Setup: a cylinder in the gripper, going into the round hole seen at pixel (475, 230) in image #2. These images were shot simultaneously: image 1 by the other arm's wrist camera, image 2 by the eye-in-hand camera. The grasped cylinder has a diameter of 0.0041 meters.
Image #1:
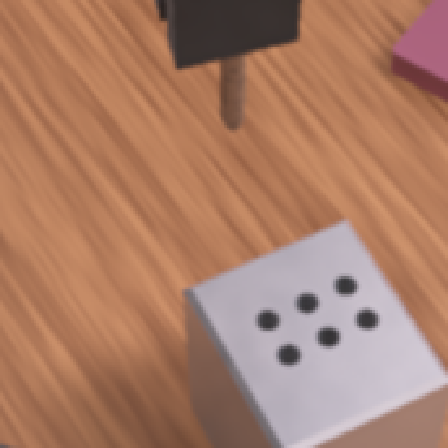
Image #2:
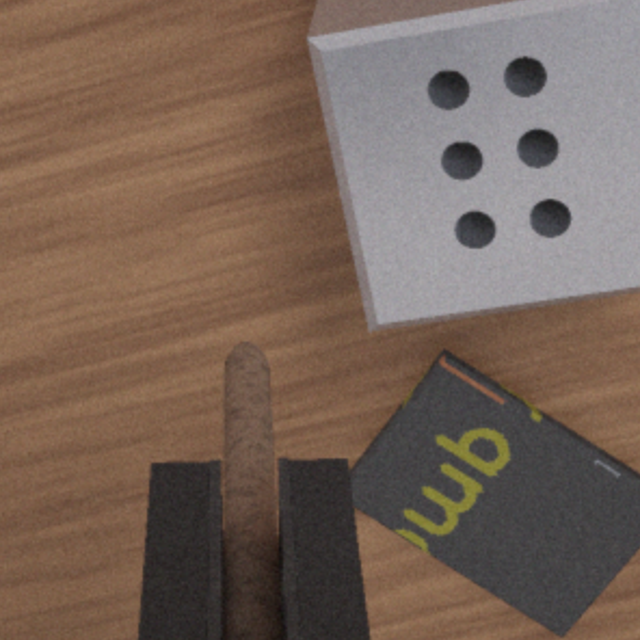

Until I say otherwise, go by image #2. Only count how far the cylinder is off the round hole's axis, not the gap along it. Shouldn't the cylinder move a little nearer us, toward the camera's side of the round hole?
Yes
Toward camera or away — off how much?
2.1 mm away from the camera.
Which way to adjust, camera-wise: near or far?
Near.
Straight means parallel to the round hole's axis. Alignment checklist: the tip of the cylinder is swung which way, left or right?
left
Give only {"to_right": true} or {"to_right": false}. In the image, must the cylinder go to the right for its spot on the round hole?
{"to_right": true}
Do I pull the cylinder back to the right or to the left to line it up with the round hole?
right
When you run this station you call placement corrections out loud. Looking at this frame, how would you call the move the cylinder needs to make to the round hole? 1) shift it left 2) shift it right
2
